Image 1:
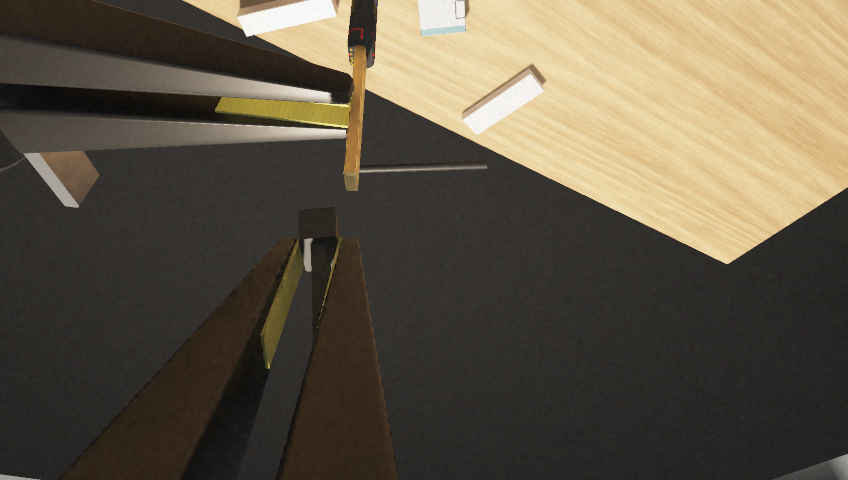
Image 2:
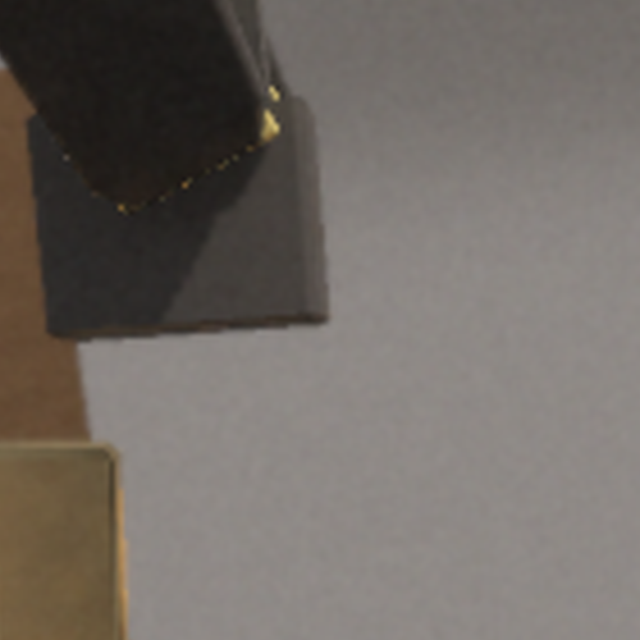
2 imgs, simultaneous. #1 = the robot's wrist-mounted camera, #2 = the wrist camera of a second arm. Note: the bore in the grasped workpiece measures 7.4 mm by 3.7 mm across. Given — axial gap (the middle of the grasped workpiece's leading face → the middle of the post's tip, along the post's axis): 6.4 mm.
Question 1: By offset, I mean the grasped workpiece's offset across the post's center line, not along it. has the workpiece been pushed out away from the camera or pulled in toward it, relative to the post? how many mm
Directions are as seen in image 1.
pushed out away from the camera, 9.6 mm
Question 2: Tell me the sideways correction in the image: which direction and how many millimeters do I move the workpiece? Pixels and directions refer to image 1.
Right, 6.6 mm
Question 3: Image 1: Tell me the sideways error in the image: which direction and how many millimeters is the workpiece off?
Left, 6.6 mm
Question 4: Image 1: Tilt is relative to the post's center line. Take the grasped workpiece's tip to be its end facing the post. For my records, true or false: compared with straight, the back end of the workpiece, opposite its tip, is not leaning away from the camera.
True
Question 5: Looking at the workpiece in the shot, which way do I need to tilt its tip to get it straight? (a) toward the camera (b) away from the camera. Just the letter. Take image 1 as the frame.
a
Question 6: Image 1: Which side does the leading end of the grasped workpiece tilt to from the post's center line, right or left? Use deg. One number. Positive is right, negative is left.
-6
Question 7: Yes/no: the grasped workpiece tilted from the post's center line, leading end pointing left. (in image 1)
yes
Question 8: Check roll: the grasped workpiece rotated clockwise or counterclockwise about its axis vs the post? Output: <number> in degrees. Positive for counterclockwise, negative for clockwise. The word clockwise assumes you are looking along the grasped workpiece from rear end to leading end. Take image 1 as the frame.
0
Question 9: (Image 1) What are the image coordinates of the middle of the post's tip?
(350,183)
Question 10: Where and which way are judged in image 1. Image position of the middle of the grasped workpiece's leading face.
(320,224)
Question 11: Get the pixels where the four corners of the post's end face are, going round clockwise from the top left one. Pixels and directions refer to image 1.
(345,175), (354,175), (355,191), (347,191)
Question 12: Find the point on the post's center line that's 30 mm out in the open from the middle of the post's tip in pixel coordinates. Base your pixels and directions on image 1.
(342,287)
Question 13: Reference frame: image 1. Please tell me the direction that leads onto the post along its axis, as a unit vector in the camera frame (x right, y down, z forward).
[-0.02, -0.81, 0.58]
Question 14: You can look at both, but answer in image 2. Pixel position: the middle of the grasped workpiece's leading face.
(193,331)
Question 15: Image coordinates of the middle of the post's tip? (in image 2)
(51,444)
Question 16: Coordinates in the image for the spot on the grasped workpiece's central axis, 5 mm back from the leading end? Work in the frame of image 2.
(183,222)
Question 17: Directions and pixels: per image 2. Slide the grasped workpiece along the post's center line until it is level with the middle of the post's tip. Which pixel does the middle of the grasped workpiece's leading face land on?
(198,467)
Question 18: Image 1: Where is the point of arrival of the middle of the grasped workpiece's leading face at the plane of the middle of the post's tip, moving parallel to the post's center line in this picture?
(322,204)
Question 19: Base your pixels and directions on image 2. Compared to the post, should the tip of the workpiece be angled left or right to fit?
Left.
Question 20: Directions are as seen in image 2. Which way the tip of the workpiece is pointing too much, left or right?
It points too much to the right.
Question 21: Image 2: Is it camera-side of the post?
Yes.
